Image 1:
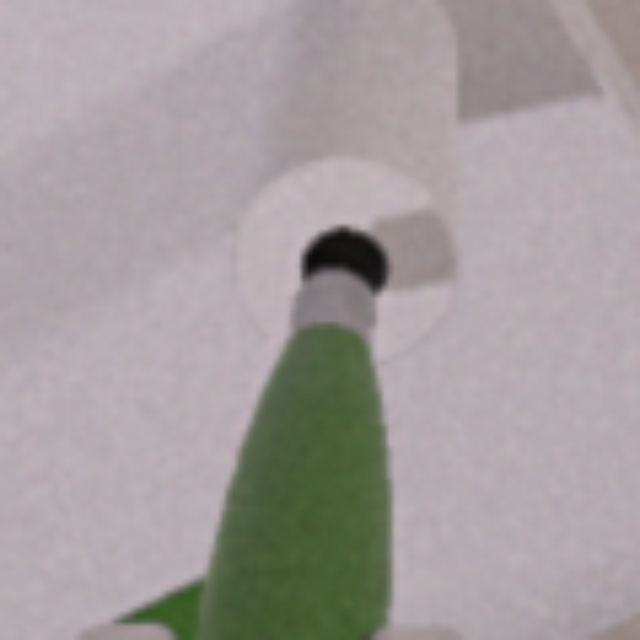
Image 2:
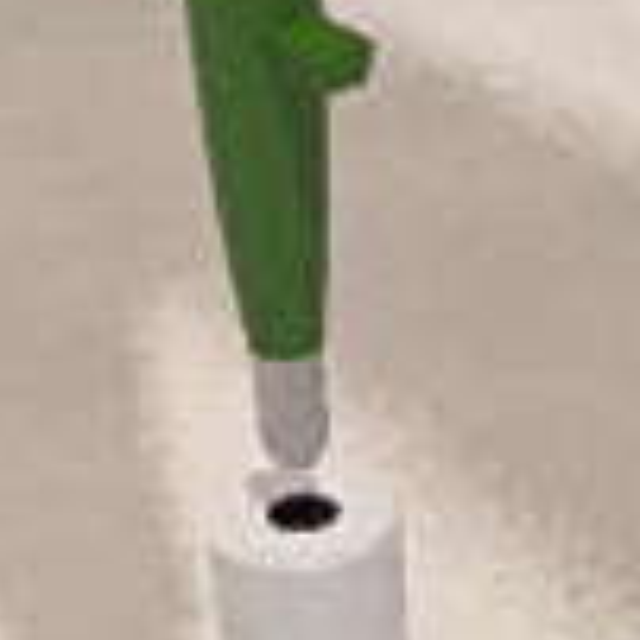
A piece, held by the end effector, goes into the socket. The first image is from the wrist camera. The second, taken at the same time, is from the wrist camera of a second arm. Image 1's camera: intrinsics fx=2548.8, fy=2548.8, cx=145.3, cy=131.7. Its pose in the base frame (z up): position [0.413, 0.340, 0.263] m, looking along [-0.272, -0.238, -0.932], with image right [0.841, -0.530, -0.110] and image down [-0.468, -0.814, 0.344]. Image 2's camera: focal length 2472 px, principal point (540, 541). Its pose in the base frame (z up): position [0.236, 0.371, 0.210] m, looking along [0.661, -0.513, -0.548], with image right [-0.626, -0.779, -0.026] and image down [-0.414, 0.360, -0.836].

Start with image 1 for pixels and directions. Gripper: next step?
It's lined up and straight, so slide it straight in.
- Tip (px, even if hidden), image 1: (335, 298)
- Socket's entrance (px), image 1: (344, 268)
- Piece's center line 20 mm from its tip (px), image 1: (317, 440)
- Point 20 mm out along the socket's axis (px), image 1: (331, 402)
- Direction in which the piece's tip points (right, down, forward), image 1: [0.12, -0.34, 0.93]
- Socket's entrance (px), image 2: (302, 512)
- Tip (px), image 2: (296, 458)
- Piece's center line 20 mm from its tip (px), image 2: (274, 220)
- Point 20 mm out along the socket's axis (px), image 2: (281, 281)
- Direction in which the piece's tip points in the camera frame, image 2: [0.02, 0.83, 0.56]
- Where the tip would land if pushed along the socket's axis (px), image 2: (301, 515)
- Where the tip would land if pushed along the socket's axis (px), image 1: (338, 266)
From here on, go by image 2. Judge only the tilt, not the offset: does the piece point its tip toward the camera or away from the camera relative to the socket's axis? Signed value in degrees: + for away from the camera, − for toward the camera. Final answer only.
1
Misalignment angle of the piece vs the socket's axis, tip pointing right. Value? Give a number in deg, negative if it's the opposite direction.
0
